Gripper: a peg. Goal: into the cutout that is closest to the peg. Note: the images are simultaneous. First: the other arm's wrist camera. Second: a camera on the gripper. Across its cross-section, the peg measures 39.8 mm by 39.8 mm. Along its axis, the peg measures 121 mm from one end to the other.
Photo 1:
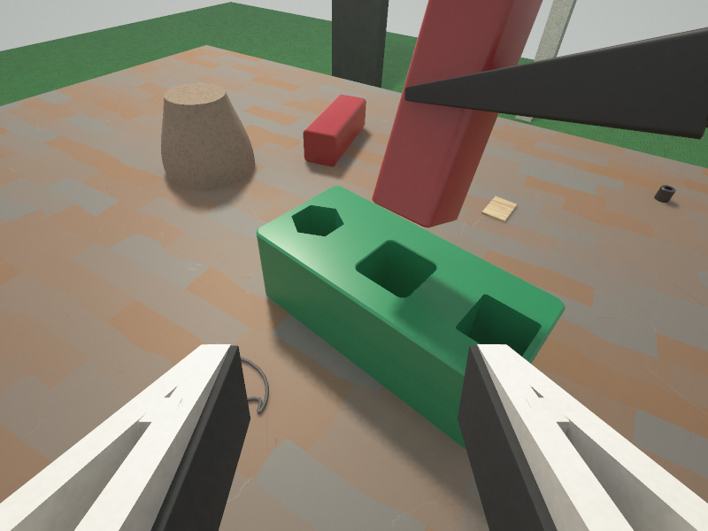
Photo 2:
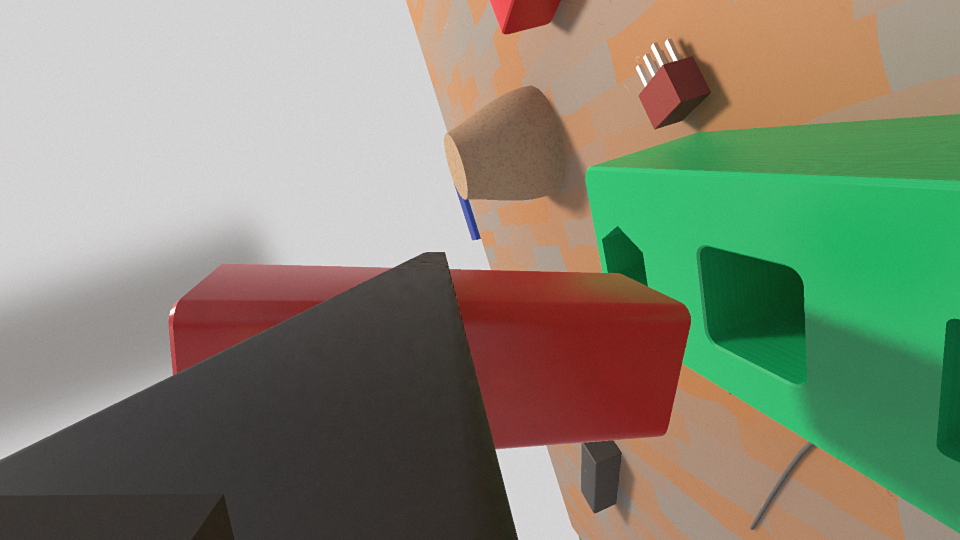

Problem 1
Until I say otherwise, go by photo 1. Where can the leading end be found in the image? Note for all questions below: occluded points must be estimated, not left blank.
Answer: [414, 210]

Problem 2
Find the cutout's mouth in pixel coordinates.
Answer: [396, 266]

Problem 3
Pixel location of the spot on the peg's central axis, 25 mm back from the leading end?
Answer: [429, 168]

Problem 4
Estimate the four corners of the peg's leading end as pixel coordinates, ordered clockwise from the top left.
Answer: [370, 201], [404, 196], [456, 220], [426, 228]

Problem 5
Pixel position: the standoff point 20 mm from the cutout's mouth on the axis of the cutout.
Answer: [400, 242]

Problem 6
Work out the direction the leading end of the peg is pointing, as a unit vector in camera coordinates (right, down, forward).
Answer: [-0.25, 0.87, 0.43]

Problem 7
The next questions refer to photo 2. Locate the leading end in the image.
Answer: [639, 348]

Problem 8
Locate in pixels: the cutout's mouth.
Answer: [746, 312]

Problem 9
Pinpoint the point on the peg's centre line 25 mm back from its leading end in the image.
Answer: [565, 350]

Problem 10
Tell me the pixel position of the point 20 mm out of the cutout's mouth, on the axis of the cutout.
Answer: [696, 332]

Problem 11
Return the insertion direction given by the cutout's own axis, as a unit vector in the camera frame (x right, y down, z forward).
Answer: [0.93, -0.32, 0.18]

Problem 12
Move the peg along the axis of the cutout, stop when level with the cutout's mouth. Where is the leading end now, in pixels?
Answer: [753, 302]

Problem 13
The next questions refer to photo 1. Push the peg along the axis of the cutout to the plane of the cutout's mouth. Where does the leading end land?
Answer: [405, 265]

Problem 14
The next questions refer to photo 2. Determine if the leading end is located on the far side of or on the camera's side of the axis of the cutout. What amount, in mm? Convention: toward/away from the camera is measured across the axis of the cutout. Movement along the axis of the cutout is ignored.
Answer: 5.3 mm to the camera's side

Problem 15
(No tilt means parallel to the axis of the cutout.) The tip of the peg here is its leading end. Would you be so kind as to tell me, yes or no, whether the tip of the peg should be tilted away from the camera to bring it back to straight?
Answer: No

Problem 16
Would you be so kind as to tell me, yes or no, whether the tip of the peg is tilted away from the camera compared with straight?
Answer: Yes
